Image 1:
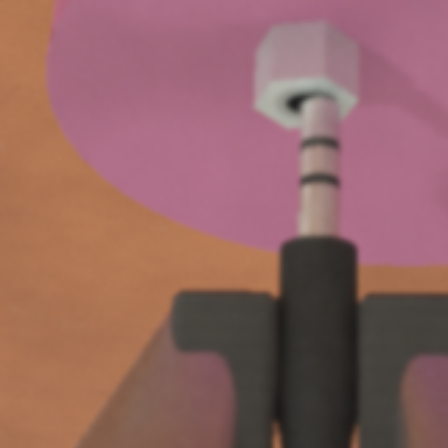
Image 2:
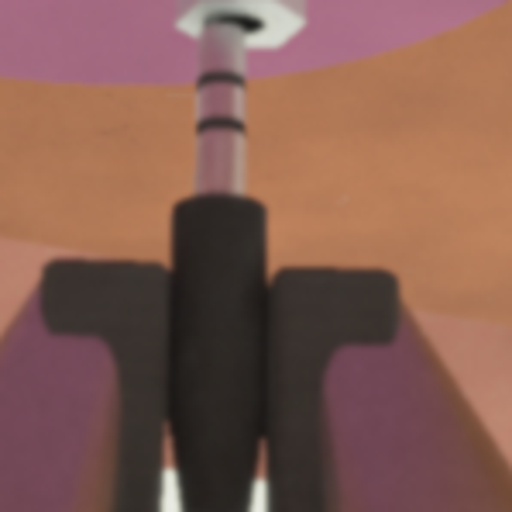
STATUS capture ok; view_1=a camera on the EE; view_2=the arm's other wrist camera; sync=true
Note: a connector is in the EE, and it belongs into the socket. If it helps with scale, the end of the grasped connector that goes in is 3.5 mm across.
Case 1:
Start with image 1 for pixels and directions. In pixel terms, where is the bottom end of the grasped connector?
(320, 102)

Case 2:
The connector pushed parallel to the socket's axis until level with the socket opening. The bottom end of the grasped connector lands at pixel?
(320, 100)

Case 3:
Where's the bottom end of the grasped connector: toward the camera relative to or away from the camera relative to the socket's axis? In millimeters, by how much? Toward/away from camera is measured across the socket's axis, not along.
toward, 0.6 mm

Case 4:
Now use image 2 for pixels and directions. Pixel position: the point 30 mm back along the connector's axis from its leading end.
(216, 453)

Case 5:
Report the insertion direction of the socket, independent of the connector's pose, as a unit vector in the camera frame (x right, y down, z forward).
[0.02, -0.86, 0.51]

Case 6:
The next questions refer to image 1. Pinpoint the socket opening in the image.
(305, 103)

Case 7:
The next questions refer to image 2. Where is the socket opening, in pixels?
(240, 24)

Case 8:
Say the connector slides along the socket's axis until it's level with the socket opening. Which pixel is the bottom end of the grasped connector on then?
(222, 26)

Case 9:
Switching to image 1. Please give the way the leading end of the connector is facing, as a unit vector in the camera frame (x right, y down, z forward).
[0.01, -0.83, 0.56]

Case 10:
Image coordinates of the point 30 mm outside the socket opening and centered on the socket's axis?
(300, 438)

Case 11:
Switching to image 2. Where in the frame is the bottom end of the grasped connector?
(221, 29)

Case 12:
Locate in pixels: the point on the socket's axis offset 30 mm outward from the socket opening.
(235, 454)

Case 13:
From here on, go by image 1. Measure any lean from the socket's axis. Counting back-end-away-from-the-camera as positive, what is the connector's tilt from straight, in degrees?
3 degrees

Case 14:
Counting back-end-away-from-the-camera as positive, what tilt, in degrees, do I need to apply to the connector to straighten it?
-3 degrees
